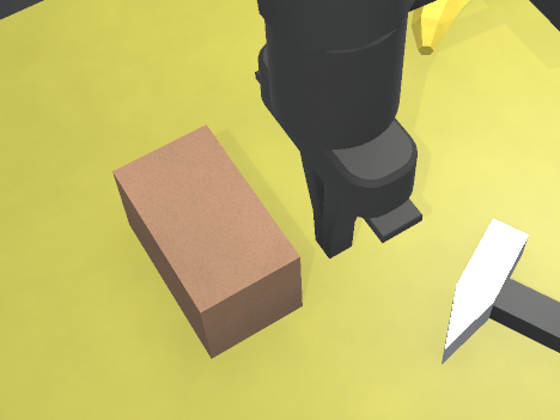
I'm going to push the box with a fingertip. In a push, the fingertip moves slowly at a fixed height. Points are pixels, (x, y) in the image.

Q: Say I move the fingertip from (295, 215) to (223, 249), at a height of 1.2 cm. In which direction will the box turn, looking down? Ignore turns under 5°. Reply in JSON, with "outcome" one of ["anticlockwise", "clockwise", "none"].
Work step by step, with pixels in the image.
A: In the image, it goes mostly left.
The center of mass is at (208, 239). Projected to the push's height, it's at (211, 254).
The push's line passes through the center of mass.
Pushing left, through the center of mass, slides it with almost no turn.
Answer: {"outcome": "none"}
